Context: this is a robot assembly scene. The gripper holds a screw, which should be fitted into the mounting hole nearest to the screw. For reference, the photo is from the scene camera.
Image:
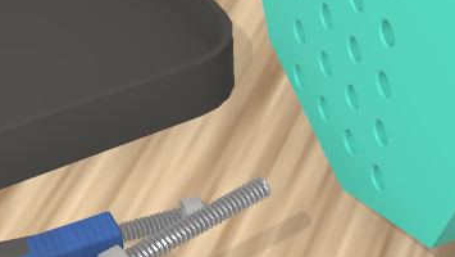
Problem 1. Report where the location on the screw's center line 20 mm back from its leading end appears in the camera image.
(197, 223)
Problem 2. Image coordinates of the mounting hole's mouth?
(380, 133)
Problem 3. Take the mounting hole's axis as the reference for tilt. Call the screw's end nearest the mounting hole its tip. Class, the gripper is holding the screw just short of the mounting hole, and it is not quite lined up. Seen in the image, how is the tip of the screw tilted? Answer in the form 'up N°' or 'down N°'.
up 10°
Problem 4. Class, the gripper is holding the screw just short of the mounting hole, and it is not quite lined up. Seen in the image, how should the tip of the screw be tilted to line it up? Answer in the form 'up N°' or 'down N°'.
down 10°
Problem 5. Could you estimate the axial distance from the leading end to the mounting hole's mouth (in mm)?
33
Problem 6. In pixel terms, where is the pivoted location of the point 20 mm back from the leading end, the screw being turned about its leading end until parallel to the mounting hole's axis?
(190, 210)
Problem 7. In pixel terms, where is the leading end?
(265, 185)
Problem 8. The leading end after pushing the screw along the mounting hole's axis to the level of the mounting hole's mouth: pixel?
(379, 148)
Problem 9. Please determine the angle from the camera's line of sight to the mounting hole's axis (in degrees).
67
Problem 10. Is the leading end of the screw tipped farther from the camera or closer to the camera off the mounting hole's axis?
Farther
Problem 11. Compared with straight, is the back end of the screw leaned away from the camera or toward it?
Toward the camera
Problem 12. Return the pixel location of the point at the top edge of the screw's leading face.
(259, 175)
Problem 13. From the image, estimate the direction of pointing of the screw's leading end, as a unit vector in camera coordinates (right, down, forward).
[0.79, -0.44, 0.43]
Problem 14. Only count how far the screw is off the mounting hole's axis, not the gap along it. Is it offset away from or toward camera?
Away
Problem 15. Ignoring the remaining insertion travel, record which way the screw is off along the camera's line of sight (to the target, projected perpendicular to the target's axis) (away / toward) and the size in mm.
Away, 4 mm
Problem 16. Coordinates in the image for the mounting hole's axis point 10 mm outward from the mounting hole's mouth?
(346, 144)
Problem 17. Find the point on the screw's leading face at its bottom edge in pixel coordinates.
(270, 196)
